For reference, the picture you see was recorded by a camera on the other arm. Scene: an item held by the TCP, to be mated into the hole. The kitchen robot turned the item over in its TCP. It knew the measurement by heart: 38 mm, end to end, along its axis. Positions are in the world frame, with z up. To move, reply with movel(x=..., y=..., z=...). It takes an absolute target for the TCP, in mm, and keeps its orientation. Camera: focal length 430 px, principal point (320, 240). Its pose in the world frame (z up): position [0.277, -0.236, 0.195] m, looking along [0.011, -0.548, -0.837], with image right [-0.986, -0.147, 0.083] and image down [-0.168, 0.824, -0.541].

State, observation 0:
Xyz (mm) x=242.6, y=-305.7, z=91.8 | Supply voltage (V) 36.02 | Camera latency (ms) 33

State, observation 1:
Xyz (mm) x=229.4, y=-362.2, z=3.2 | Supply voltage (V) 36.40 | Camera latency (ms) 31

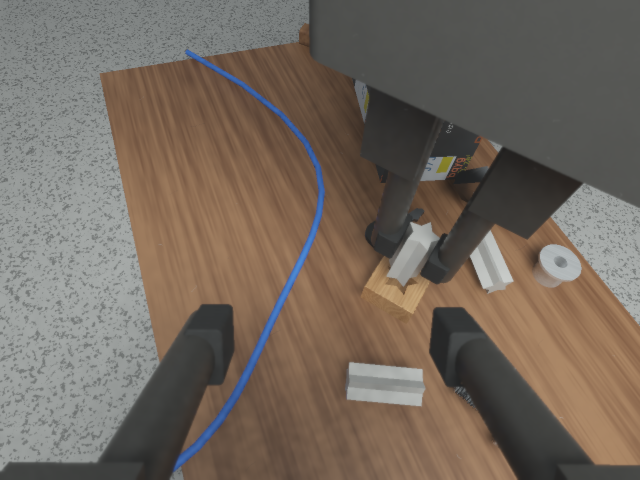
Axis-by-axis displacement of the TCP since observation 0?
x=-13.2, y=-56.5, z=-88.6

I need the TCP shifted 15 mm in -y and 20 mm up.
movel(x=229.4, y=-377.2, z=23.2)
